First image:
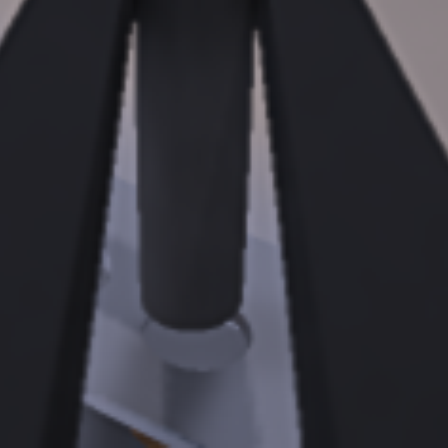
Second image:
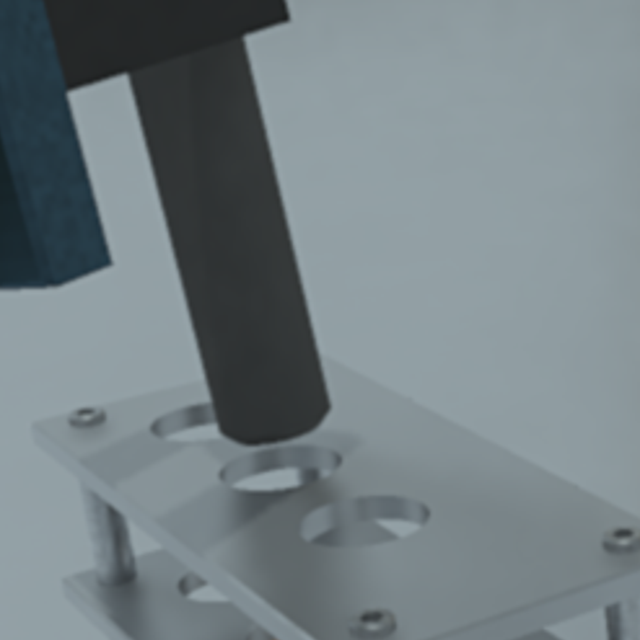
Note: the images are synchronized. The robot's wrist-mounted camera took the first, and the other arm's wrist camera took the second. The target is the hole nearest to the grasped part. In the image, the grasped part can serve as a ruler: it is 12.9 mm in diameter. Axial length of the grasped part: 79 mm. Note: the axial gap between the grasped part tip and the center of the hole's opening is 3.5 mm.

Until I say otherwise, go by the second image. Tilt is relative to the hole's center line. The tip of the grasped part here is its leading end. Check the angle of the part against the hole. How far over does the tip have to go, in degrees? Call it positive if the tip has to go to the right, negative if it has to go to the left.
-5°
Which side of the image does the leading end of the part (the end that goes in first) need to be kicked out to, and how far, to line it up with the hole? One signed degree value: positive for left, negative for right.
5°
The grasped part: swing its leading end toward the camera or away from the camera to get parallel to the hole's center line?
Away
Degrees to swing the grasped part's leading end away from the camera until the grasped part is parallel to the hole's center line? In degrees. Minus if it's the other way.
+4
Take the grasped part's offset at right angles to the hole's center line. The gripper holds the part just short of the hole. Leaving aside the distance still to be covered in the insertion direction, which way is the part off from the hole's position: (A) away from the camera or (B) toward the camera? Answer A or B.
A
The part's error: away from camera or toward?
Away from the camera.
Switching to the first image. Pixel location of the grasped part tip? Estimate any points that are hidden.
(191, 304)
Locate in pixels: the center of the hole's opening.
(197, 332)
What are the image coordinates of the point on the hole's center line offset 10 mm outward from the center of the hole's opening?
(208, 283)
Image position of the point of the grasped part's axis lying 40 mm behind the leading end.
(194, 60)
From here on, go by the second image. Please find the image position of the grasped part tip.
(278, 431)
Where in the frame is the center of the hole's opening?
(280, 466)
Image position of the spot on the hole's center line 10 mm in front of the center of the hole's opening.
(268, 385)
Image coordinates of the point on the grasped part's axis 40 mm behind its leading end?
(193, 86)
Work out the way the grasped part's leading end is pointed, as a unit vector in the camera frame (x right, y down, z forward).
[0.15, 0.93, 0.32]
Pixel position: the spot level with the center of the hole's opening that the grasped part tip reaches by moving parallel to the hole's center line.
(282, 459)
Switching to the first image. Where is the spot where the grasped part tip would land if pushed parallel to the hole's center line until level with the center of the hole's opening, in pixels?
(188, 320)
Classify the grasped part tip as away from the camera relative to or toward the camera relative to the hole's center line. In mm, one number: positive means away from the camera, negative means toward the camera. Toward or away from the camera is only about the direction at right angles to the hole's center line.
+1.9
